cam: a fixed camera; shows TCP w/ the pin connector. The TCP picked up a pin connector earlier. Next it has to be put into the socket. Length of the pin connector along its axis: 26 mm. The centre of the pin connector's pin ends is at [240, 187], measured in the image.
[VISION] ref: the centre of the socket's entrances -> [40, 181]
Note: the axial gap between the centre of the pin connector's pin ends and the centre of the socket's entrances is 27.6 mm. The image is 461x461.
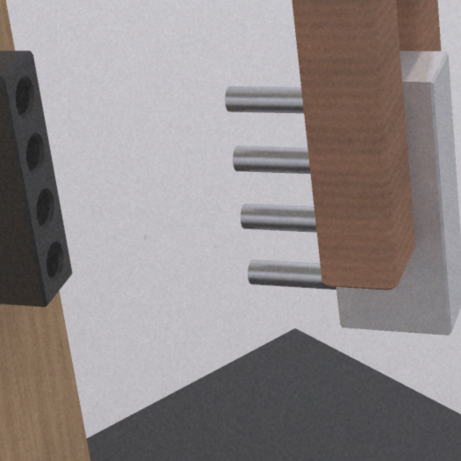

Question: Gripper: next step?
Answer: It's lined up and straight, so slide it straight in.
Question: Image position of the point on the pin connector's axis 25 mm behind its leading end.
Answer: [441, 195]
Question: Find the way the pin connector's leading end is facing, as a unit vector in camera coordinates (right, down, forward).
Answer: [-0.92, -0.03, 0.39]
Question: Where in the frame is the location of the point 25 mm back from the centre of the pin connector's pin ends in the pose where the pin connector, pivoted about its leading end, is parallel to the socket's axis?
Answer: [441, 195]
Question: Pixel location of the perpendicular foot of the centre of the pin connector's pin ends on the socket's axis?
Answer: [241, 189]
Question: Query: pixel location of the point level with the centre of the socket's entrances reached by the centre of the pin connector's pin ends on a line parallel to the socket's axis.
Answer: [39, 179]
